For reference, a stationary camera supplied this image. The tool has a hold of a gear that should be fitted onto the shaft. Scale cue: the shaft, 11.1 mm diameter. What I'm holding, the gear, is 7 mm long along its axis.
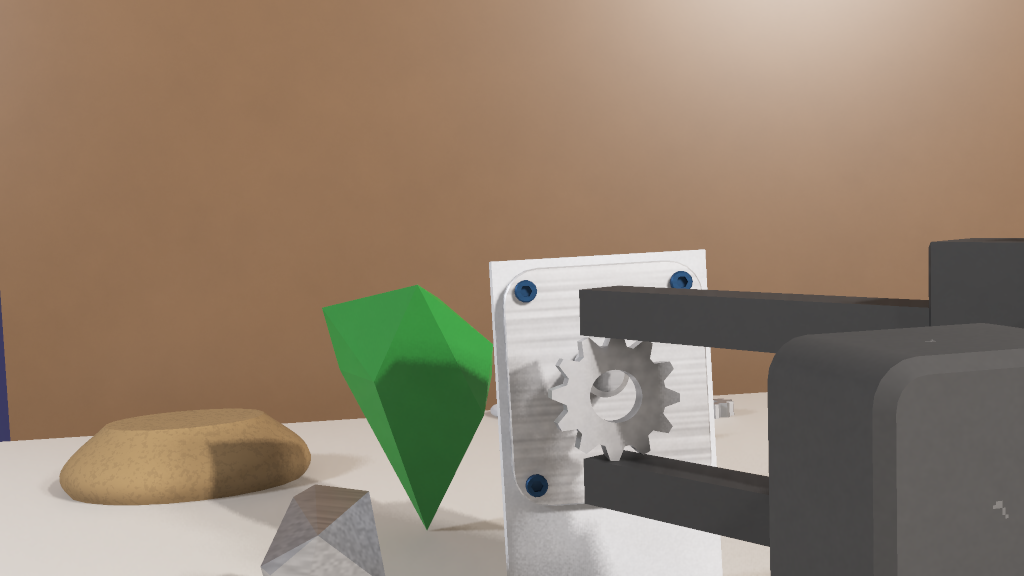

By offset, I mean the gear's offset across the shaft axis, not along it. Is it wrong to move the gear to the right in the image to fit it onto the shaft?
No
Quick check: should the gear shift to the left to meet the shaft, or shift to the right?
It should shift to the right.
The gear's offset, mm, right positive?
-1.2 mm
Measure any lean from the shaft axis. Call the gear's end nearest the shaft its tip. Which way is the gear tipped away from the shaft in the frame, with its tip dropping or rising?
dropping
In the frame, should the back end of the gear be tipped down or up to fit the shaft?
down
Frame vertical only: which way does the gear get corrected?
Toward the top
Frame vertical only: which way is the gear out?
Toward the bottom
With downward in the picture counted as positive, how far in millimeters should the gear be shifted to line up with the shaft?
-3.4 mm
